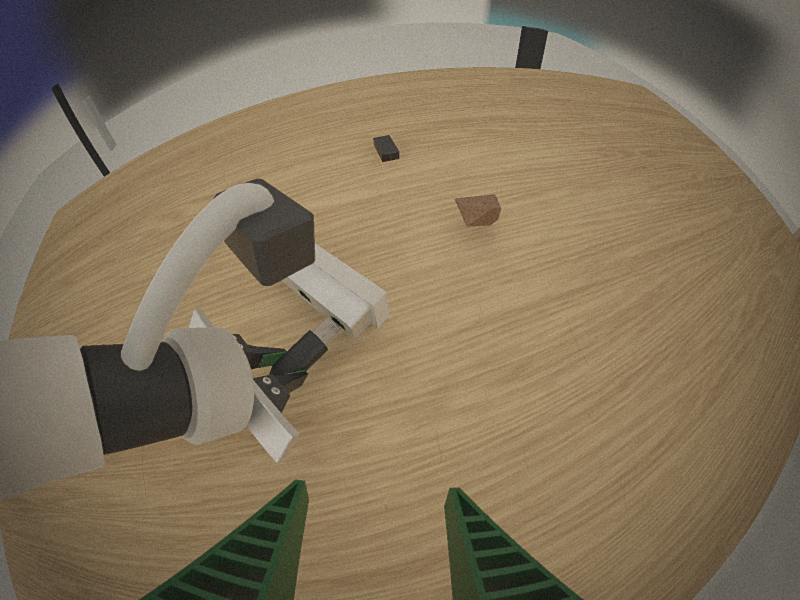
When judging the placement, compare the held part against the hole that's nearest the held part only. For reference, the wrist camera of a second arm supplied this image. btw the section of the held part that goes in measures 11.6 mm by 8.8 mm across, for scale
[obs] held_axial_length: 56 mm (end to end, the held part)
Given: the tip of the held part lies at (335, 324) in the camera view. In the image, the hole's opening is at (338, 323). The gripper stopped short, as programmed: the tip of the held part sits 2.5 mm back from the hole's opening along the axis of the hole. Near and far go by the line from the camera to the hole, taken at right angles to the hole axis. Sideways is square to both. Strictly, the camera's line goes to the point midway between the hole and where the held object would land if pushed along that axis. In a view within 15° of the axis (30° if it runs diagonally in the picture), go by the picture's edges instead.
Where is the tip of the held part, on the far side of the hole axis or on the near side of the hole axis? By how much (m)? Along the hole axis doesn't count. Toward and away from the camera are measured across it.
Unclear from this view: probably between 0.015 m to the near side and 0.000 m. I'd look again from closer, or from another side.

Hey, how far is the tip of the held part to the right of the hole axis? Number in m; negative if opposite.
-0.001

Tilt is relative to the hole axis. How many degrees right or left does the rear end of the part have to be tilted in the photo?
2° right.

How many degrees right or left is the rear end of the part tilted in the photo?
2° left.
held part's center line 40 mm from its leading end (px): (292, 365)
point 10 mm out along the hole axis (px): (328, 333)
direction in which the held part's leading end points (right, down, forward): [0.66, -0.66, 0.35]
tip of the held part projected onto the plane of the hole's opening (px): (337, 321)
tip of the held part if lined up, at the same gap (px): (335, 325)
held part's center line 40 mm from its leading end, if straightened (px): (294, 367)
